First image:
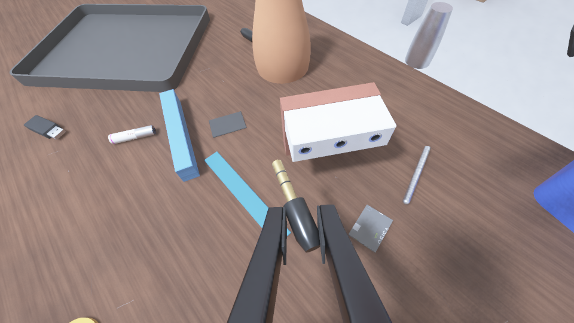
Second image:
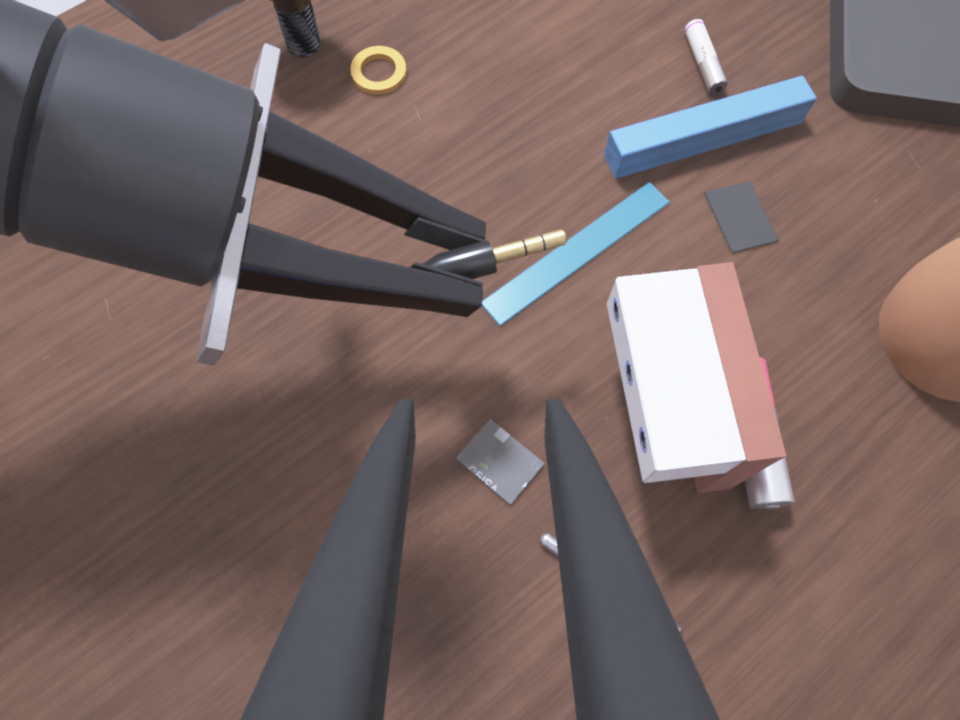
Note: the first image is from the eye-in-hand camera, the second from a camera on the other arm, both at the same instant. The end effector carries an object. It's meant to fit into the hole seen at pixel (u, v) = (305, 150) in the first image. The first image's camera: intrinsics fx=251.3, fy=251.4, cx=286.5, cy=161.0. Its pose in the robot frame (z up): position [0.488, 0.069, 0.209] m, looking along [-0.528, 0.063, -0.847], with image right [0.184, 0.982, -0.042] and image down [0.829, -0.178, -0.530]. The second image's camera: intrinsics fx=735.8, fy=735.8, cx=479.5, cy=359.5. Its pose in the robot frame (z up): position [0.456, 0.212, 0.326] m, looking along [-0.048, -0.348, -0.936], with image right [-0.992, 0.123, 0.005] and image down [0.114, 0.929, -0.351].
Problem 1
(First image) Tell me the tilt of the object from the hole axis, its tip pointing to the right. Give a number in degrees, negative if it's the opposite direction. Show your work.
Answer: Tip at (276, 161)
50 mm back along its center line: (307, 236)
If it were straight, that would be at (291, 241)
The difference has a component of 16.7 px to the right
At about 1.91 px/mm, that's 16.7 / 1.91 = 8.7 mm
Its tail end leans asin(8.7 / 50) = 10° that way, so its tip points to the left
So: -10
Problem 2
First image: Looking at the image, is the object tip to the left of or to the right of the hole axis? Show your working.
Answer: Tip at (276, 161), hole at (305, 150)
Gap along the axis ≈ 19.6 mm
Pushed straight in, it lands at (271, 137)
Its miss has a component of 29.8 px to the left
Scale that way ≈ 1.41 px/mm
Offset = 29.8 / 1.41 = 21.1 mm
So: Left
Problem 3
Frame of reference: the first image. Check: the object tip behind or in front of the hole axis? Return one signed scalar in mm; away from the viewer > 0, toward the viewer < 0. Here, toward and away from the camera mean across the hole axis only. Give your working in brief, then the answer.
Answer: The first image: tip at (276, 161), hole at (305, 150)
The second image: tip at (565, 236), hole at (616, 309)
Let g be the gap along the axis, d the offset away from the first image's camera, and s the offset to the right in the first image
s ≈ -21.1 mm
In the first image it looks 2.0 mm out along the axis: 0.84 g + 0.55 d + 0.04 s = 2.0
In the second image it looks -30.5 mm across the axis (down is positive): 0.49 d + 0.87 s = -30.5
Solving: g = 19.6 mm, d = -24.8 mm
So: -24.8
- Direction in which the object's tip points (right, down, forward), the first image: [-0.35, -0.79, 0.51]
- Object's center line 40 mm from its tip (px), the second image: (466, 263)
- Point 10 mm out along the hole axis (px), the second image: (591, 312)
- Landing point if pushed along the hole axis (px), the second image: (615, 231)
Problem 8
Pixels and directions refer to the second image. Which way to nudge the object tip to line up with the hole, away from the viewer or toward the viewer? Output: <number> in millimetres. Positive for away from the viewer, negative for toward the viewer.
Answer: 9.9
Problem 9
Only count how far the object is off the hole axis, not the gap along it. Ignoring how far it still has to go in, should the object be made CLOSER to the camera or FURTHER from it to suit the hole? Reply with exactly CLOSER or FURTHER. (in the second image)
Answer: FURTHER
